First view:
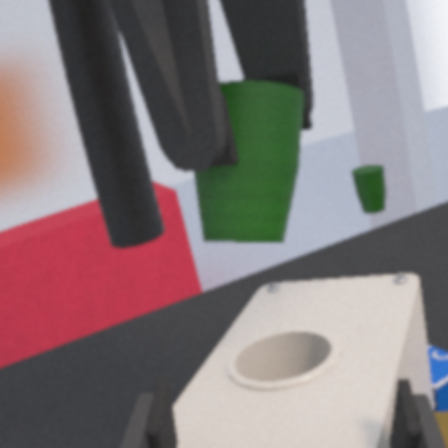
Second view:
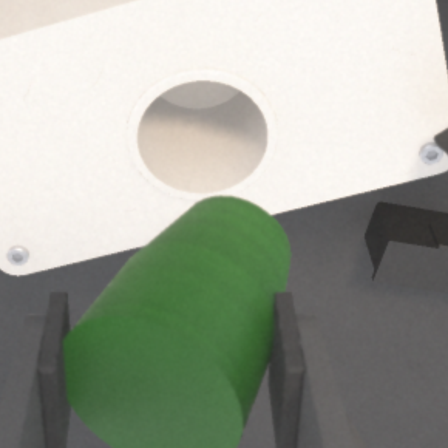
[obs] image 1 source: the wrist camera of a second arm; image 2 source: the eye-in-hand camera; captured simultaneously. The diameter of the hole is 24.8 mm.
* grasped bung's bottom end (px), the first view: (243, 242)
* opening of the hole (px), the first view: (282, 355)
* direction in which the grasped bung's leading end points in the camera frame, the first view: [-0.03, 1.00, 0.04]
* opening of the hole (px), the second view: (202, 139)
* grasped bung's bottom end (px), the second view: (234, 244)
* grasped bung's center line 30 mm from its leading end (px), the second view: (160, 372)
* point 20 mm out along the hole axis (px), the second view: (206, 199)
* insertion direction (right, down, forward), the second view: [0.00, -0.51, 0.86]
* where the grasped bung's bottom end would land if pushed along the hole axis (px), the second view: (224, 141)
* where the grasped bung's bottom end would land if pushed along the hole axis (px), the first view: (271, 363)

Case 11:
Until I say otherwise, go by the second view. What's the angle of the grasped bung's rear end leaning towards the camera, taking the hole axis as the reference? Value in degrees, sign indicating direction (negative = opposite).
2

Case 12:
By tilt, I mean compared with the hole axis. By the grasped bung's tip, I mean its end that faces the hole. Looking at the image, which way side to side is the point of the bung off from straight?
Right

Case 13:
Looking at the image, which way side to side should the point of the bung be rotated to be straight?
Left

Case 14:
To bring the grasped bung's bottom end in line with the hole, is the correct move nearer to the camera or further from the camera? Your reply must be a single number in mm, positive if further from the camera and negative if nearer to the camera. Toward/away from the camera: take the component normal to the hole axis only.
-0.9

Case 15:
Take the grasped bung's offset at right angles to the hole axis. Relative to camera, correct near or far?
Near
